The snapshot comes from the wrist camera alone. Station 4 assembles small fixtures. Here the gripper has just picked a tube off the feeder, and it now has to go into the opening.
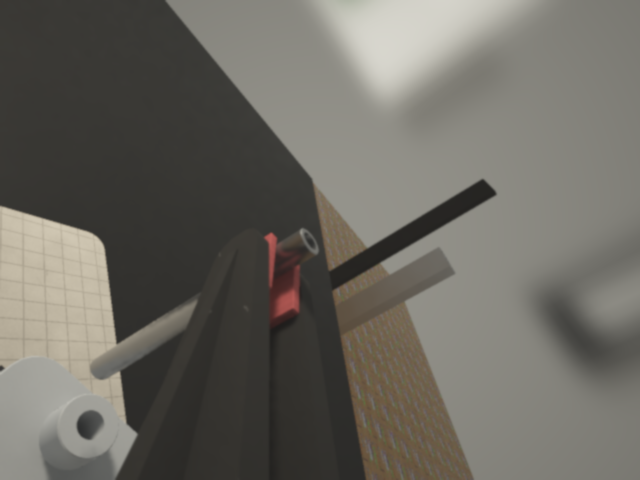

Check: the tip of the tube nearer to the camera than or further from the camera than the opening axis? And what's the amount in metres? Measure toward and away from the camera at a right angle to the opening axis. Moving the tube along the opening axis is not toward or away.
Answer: 0.000 m
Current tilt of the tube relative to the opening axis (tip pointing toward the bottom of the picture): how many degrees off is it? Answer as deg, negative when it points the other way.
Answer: -1
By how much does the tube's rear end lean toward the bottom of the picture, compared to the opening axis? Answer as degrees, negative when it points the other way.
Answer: +1
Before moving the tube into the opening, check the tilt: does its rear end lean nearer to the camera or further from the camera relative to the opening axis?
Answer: nearer
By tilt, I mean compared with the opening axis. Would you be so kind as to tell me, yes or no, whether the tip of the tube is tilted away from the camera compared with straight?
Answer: Yes
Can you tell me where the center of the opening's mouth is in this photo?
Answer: [90, 424]
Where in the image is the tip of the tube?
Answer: [101, 368]
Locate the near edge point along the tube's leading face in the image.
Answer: [91, 373]
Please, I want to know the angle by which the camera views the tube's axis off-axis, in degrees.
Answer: 38
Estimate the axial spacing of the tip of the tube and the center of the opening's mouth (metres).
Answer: 0.017
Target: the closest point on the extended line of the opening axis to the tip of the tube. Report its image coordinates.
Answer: [123, 405]
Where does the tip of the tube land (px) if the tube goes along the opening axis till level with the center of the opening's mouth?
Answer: [69, 389]
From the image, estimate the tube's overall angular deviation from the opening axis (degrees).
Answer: 3
